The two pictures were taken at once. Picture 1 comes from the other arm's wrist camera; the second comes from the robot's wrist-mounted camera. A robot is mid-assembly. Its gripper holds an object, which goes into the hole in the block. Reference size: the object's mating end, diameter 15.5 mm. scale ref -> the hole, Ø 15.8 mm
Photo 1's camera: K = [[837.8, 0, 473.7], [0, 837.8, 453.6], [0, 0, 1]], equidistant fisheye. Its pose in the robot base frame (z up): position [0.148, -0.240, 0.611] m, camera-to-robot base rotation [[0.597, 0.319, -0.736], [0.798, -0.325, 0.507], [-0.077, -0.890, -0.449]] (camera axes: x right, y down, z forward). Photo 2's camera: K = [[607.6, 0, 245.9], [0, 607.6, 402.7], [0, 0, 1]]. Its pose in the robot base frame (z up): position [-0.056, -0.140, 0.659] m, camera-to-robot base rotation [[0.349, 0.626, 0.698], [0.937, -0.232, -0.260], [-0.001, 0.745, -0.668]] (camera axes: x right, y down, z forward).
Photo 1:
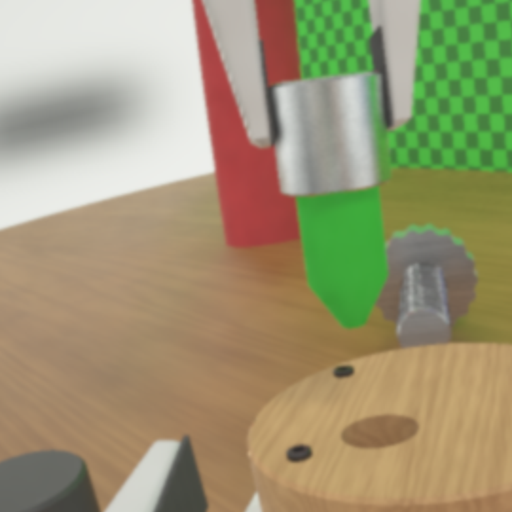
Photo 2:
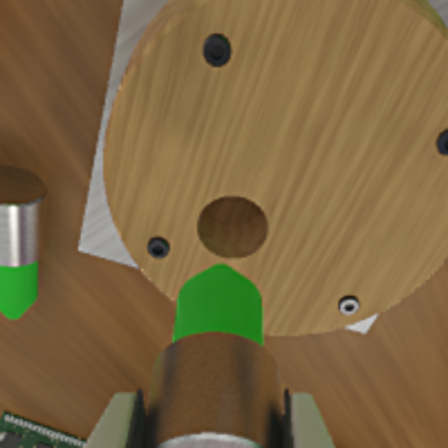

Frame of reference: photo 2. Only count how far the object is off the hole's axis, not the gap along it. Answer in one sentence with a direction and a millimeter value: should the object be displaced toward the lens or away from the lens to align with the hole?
It should be displaced 3.7 mm away from the lens.
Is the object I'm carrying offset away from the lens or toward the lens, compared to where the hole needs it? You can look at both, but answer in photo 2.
It's offset toward the lens.
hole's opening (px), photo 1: (379, 430)
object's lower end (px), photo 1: (353, 324)
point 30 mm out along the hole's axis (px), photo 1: (360, 285)
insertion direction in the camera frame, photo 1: [0.08, 0.89, 0.45]
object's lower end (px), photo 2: (221, 273)
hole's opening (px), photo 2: (232, 228)
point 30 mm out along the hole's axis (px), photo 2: (230, 317)
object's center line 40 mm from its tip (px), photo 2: (214, 438)
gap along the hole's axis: 2.16 cm
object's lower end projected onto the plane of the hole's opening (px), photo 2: (224, 212)
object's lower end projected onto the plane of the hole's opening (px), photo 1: (367, 425)
